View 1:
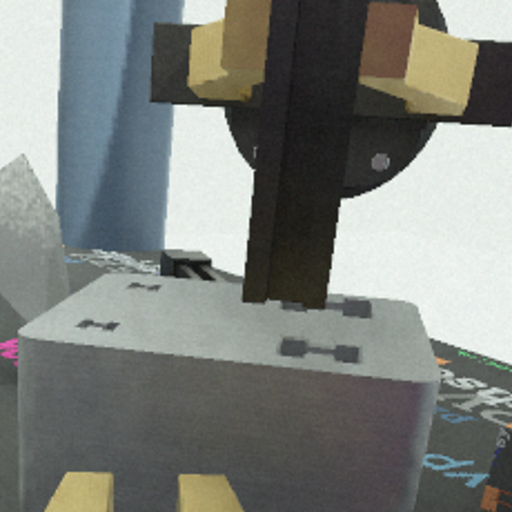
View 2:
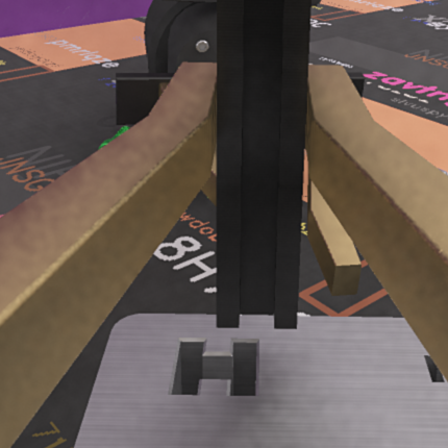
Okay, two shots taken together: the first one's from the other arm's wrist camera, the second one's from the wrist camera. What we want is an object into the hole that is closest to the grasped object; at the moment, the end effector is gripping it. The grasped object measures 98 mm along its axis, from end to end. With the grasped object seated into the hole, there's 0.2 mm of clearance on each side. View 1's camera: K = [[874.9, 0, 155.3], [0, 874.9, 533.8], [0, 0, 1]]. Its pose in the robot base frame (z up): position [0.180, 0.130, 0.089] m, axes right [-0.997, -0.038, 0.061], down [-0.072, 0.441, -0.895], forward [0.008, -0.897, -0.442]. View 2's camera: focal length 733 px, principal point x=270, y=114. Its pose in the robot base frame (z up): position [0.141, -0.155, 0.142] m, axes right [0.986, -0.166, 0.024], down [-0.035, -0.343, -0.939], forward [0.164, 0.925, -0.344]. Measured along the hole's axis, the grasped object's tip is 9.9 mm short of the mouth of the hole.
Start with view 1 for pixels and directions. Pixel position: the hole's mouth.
x=320, y=349
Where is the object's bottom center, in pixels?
x=285, y=298
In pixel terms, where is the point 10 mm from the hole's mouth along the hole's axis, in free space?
x=327, y=296
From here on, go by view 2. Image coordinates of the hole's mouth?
x=216, y=365
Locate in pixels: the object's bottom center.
x=257, y=306
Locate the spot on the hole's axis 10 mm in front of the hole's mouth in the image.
x=216, y=321
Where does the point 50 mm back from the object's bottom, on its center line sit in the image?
x=262, y=56
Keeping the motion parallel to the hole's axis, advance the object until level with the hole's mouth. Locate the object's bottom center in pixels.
x=256, y=348
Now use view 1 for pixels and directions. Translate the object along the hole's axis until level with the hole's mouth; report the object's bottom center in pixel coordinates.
x=279, y=351
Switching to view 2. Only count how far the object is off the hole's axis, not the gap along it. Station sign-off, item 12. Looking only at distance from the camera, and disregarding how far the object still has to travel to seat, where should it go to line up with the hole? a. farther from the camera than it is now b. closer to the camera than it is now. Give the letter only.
b
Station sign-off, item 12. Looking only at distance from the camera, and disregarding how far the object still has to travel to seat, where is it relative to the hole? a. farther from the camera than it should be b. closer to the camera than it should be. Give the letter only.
a
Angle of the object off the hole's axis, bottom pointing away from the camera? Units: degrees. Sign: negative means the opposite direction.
-1
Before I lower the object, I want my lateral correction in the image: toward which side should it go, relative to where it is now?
The left.
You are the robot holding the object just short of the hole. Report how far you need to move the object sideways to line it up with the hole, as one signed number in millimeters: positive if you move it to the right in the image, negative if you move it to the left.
-7.7 mm
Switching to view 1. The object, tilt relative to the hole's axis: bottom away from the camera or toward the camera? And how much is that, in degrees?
Away, 1 degree
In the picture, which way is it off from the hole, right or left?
left
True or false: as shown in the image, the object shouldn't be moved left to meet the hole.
True
